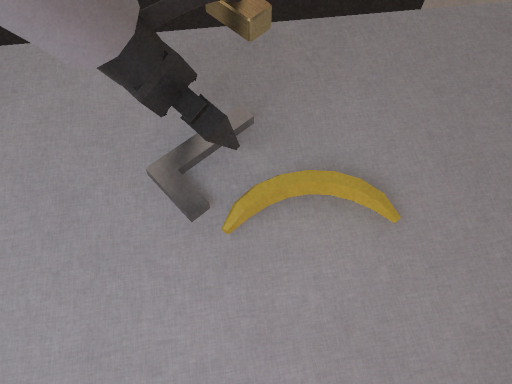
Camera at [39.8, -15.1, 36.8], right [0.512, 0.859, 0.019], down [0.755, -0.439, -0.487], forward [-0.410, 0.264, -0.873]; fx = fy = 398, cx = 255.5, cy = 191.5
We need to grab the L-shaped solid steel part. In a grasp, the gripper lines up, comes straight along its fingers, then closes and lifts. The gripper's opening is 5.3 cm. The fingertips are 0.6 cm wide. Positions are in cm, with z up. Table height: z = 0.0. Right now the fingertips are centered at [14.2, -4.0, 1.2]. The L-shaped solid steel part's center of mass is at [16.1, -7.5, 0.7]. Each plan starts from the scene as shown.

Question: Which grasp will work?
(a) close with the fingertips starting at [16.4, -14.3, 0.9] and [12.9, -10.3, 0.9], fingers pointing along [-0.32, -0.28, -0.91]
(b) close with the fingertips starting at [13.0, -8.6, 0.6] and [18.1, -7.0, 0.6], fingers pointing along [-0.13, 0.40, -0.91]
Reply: (b)
